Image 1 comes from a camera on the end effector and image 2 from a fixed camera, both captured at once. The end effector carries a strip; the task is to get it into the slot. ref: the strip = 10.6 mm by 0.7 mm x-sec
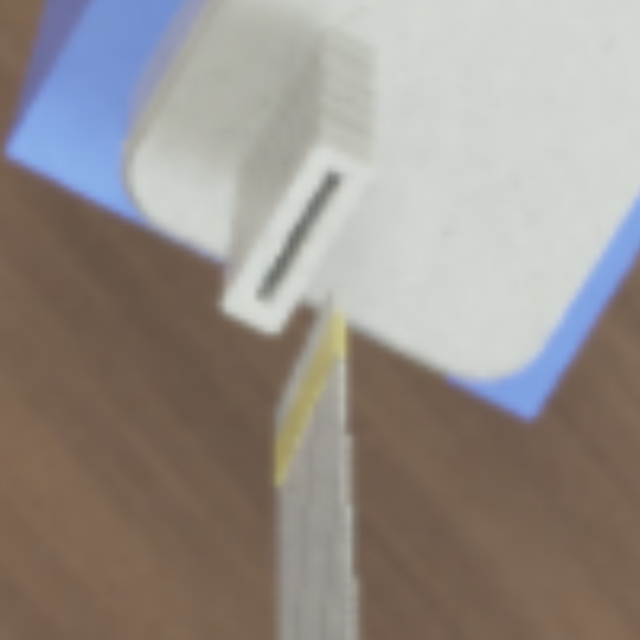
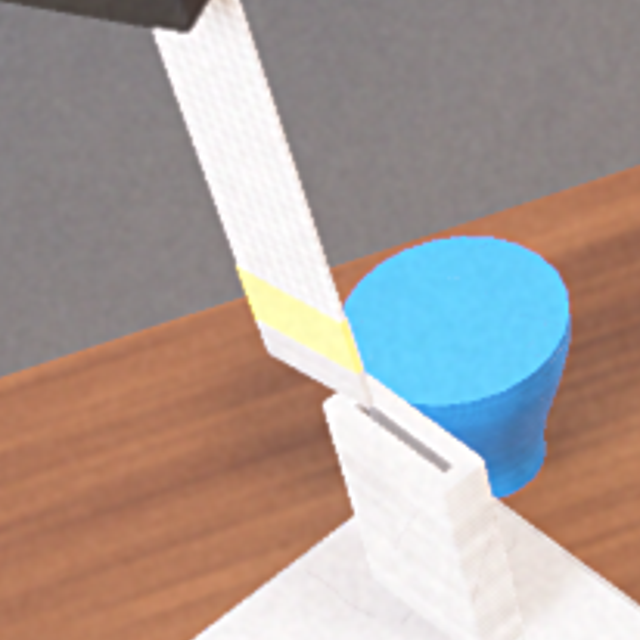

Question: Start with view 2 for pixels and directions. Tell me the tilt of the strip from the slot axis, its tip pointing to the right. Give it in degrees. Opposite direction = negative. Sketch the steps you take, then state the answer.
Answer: Tip at (321, 377)
30 mm back along its center line: (225, 103)
If it were straight, that would be at (239, 92)
The difference has a component of 16.3 px to the left
At about 14.54 px/mm, that's 16.3 / 14.54 = 1.1 mm
Its rear end leans asin(1.1 / 30) = 2° that way, so its tip points to the right
Answer: 2
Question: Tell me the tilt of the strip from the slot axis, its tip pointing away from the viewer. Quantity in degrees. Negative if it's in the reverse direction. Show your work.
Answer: If it were straight, the strip would be seen about 44° from end-on
It's seen about 43° from end-on
Its rear end leans 44 - 43 = 1° toward the viewer, so its tip points away from the viewer
Answer: 1
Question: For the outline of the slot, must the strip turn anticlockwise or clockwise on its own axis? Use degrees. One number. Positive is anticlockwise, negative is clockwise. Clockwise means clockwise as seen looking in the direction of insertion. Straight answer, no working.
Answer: -7
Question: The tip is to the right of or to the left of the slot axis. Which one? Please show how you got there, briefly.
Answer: Tip at (321, 377), slot at (402, 432)
Gap along the axis ≈ 6.4 mm
Pushed straight in, it lands at (336, 432)
Its miss has a component of 63.5 px to the left
Scale that way ≈ 13.03 px/mm
Offset = 63.5 / 13.03 = 4.9 mm
Answer: left
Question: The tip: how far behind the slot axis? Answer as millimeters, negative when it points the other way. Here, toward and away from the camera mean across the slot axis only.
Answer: 1.9
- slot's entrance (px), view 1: (296, 239)
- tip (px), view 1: (308, 349)
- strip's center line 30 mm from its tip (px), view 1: (314, 584)
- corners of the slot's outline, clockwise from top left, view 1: (328, 172), (342, 179), (266, 306), (252, 299)
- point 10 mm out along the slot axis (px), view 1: (291, 303)
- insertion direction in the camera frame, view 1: [0.03, -0.32, 0.95]
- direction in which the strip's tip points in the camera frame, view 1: [-0.01, -0.33, 0.94]
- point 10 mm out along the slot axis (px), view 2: (380, 346)
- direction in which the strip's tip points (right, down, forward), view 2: [0.06, 0.65, 0.76]
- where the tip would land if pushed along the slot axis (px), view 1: (311, 307)
